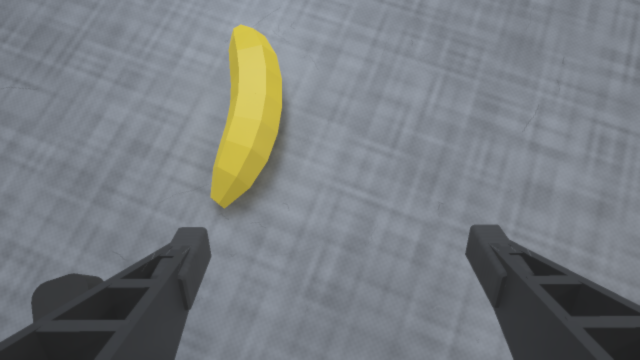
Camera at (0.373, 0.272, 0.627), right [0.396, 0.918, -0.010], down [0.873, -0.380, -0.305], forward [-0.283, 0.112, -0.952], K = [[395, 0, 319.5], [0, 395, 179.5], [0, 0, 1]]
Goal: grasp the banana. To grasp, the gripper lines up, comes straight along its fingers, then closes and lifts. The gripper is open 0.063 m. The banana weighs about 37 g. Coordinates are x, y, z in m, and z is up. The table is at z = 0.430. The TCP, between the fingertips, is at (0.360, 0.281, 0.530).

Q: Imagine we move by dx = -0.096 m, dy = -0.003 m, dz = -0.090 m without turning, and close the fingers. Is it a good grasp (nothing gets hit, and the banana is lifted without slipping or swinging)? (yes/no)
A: yes

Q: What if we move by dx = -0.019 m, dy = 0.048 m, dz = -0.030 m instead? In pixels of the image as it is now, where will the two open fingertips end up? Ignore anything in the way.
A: (347, 150) and (531, 148)

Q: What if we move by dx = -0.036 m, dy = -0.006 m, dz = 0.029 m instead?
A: (80, 66) and (398, 62)

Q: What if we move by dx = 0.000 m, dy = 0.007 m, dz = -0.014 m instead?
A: (246, 240) and (471, 238)

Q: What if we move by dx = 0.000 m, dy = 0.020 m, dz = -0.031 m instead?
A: (294, 232) and (488, 230)

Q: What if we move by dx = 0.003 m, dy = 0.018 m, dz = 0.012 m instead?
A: (278, 212) and (567, 210)

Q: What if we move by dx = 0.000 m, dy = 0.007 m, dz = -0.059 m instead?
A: (268, 258) and (430, 257)

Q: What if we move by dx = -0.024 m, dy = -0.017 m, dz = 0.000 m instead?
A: (118, 184) and (363, 182)
